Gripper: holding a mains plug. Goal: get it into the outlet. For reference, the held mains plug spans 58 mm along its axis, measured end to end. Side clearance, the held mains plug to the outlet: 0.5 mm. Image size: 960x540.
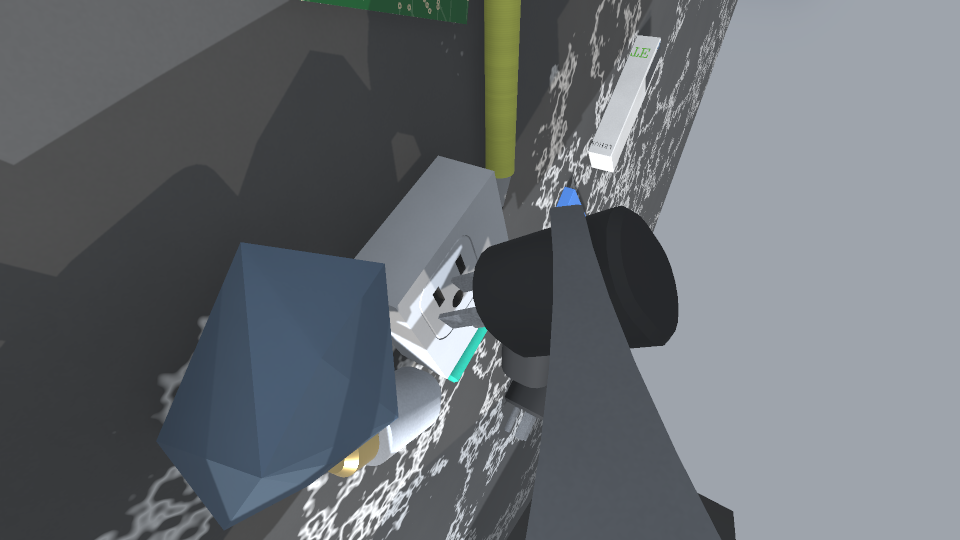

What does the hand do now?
Tilt the mains plug's back end 25 deg down in the image and 25 deg away from the camera, pivoting on its tip. Turn it 2 deg clockwise, as seen from its back end. Shift the mains plug 5.2 mm up in the image and 2.2 mm away from the camera. Then slide it straight in.
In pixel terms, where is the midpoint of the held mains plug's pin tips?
(462, 311)
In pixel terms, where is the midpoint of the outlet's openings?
(453, 289)
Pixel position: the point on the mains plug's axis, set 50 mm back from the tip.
(617, 281)
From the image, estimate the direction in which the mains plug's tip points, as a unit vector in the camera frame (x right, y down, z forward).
[-0.74, 0.20, 0.64]
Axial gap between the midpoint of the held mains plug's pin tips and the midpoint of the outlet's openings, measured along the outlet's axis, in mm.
6.9 mm
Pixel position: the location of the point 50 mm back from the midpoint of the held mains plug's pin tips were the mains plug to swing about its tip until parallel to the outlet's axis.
(623, 384)
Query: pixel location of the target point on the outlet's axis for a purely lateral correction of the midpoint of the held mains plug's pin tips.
(472, 297)
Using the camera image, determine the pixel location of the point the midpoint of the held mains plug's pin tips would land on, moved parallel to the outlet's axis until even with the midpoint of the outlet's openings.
(444, 303)
